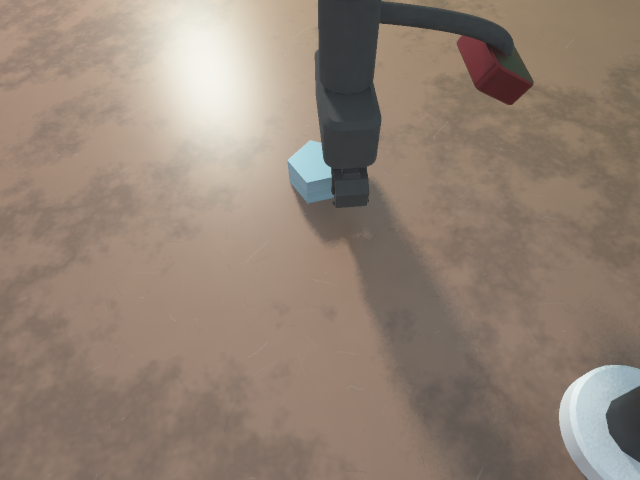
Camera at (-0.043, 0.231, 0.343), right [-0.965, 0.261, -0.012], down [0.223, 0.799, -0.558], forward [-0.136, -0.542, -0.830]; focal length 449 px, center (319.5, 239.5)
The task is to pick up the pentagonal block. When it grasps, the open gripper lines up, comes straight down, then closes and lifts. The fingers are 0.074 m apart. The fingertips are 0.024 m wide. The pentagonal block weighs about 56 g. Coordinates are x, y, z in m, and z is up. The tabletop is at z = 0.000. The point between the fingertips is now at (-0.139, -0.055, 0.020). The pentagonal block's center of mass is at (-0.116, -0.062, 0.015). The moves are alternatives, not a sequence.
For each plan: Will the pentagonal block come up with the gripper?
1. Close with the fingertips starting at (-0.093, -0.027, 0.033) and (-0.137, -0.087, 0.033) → No
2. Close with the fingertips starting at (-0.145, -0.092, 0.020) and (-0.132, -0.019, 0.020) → Yes
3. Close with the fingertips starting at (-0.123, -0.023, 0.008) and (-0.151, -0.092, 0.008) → Yes
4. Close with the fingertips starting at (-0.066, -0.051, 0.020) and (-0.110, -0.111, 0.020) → No
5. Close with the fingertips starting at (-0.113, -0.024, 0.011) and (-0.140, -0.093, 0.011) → Yes
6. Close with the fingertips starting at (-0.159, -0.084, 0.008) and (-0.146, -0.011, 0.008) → No
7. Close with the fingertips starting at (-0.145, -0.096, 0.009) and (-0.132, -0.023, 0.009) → Yes
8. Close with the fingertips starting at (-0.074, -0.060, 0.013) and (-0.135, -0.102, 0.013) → Yes
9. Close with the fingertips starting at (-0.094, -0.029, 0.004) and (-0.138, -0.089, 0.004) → Yes
